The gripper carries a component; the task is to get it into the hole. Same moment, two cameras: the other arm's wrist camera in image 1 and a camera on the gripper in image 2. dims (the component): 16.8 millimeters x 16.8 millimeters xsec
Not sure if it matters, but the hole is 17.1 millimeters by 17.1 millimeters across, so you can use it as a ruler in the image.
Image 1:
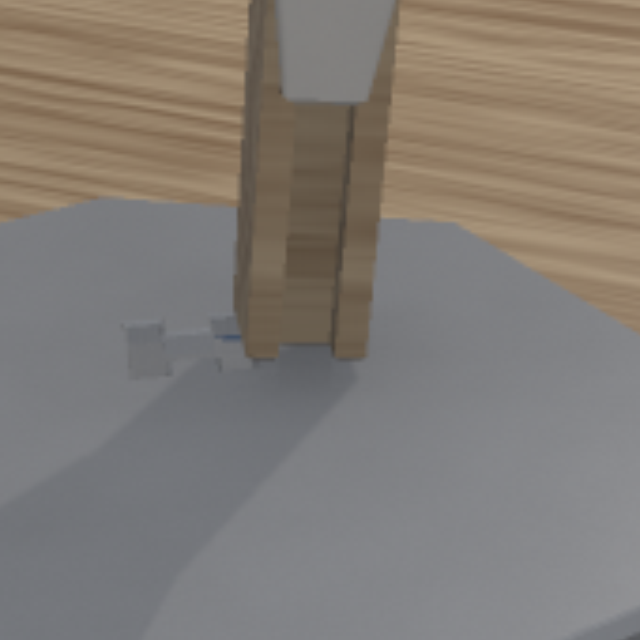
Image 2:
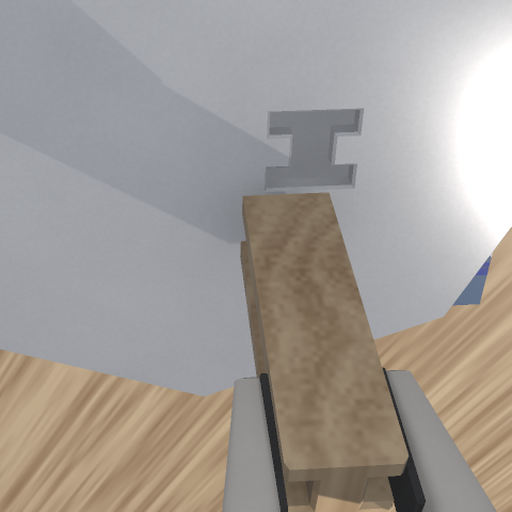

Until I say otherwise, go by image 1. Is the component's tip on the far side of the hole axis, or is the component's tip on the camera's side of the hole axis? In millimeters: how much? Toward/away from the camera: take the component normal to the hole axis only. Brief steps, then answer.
Image 1: tip at [298, 334], hole at [190, 344]
Image 2: tip at [282, 223], hole at [312, 151]
Let g be the gap along the axis, d the offset away from image 1's camera, and s the offset to the right in image 1
s ≈ 15.4 mm
In image 1 it looks 0.2 mm out along the axis: 0.89 g + 0.46 d - 0.01 s = 0.2
In image 2 it looks -10.6 mm across the axis (right is positive): 0.9 d - 0.43 s = -10.6
Solving: g = 2.7 mm, d = -4.4 mm
=> camera's side, 4.4 mm

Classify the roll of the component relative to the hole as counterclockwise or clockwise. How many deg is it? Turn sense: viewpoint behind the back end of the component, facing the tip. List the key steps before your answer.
Across its tip, its midline runs from [243, 333] to [351, 335]
Matched to the hole, that would run from [243, 333] to [351, 335]
So it's rolled about 0°
=> 0°

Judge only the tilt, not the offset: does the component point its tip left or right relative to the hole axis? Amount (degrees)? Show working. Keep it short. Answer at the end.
Tip at [298, 334]
30 mm back along its center line: [313, 133]
If it were straight, that would be at [286, 134]
The difference has a component of 27.2 px right
At about 7.47 px/mm, that's 27.2 / 7.47 = 3.6 mm
Its back end leans asin(3.6 / 30) = 7° that way, so its tip points left
=> left, 7°

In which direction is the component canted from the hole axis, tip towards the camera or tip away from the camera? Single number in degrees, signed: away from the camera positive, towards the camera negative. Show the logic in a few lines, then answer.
Tip at [298, 334]
30 mm back along its center line: [313, 133]
If it were straight, that would be at [286, 134]
The difference has a component of 0.8 px away from the camera
At about 2.8 px/mm, that's 0.8 / 2.8 = 0.3 mm
Its back end leans asin(0.3 / 30) = 1° that way, so its tip points towards the camera
=> -1

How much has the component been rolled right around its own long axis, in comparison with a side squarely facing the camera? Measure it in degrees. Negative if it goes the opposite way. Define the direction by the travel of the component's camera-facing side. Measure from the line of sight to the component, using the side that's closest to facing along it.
10
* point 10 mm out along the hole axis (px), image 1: [184, 280]
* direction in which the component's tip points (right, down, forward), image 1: [-0.12, 0.85, 0.52]
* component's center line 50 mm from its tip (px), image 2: [333, 463]
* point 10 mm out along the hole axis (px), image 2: [323, 179]
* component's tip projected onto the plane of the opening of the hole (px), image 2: [280, 215]
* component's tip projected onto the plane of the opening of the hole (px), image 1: [299, 351]

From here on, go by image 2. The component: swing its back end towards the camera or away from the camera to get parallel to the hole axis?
towards
